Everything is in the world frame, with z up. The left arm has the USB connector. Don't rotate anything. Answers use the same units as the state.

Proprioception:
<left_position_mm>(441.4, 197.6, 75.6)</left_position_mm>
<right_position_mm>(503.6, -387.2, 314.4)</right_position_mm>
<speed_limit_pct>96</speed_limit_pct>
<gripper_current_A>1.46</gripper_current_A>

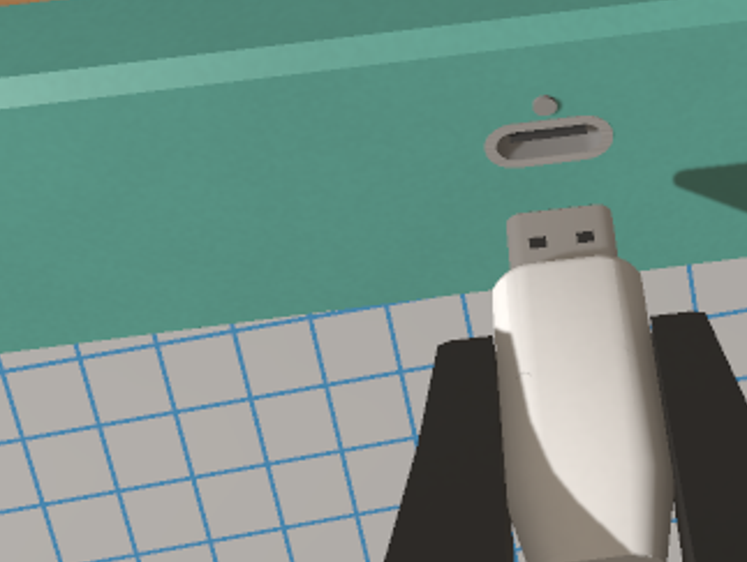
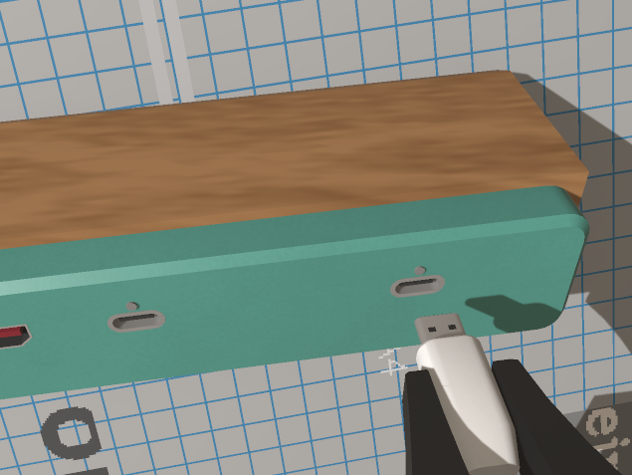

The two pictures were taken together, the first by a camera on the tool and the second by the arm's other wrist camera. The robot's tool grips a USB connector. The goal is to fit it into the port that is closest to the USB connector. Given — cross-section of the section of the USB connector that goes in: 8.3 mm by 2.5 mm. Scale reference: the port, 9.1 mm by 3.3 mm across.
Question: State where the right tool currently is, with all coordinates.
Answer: (503.6, -387.2, 314.4)
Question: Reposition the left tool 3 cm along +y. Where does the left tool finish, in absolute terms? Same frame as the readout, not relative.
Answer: (441.4, 227.6, 75.6)
